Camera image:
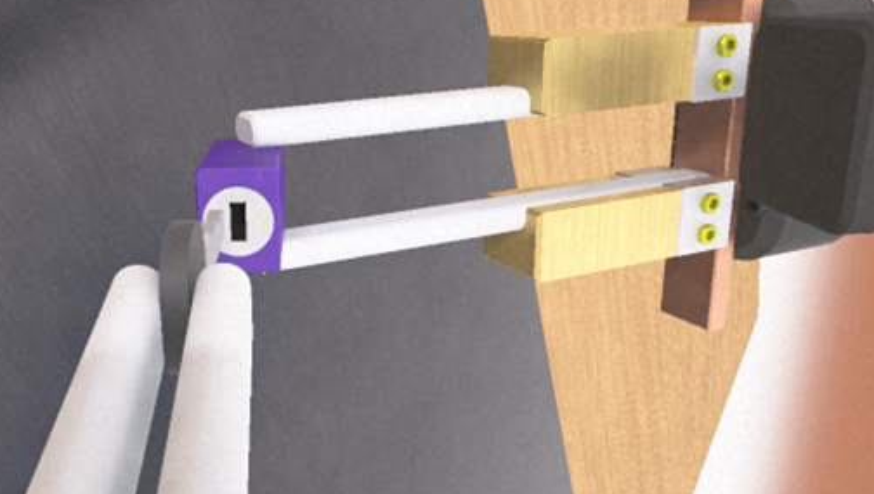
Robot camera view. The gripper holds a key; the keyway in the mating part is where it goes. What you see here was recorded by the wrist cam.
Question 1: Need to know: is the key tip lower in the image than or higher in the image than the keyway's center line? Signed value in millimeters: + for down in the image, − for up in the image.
-3.0

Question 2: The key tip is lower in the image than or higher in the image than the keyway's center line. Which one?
Higher

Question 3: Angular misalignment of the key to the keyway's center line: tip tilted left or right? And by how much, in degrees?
0 degrees

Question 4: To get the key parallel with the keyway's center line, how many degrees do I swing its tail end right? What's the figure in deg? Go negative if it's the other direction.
0
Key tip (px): [217, 215]
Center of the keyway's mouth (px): [238, 221]
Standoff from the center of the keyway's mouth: 7.4 mm
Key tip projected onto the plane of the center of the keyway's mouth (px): [221, 205]
